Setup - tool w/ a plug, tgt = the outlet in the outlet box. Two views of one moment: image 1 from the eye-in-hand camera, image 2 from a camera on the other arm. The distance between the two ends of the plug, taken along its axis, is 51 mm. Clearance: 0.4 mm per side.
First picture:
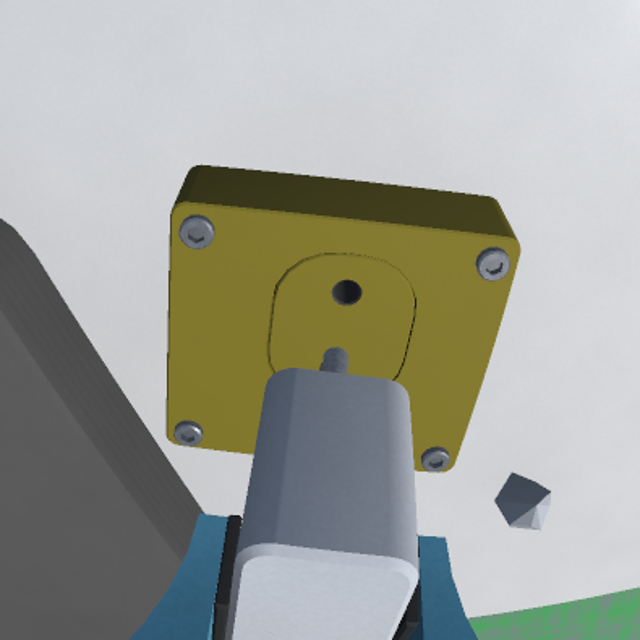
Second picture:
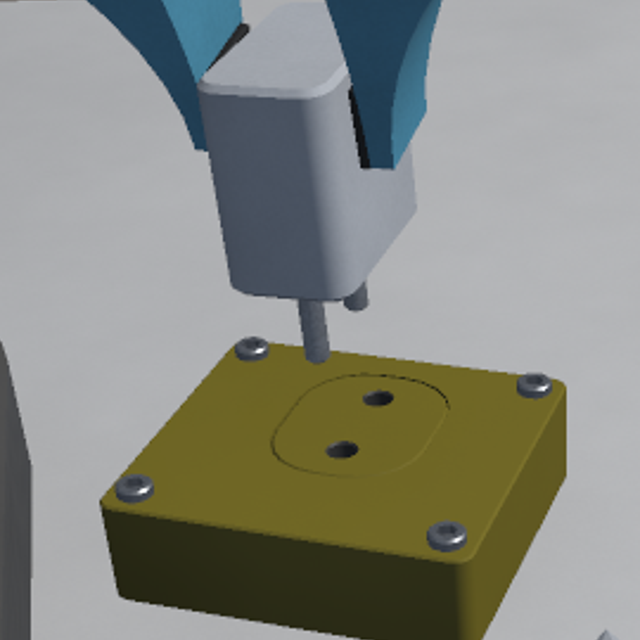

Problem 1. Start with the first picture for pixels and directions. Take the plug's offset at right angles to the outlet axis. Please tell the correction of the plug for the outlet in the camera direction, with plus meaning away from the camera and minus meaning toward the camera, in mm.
-1.1 mm

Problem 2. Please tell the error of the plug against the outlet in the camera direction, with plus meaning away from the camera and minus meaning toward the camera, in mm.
+1.1 mm

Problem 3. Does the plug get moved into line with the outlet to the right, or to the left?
right

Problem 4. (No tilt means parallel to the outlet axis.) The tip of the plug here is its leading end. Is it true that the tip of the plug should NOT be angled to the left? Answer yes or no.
no
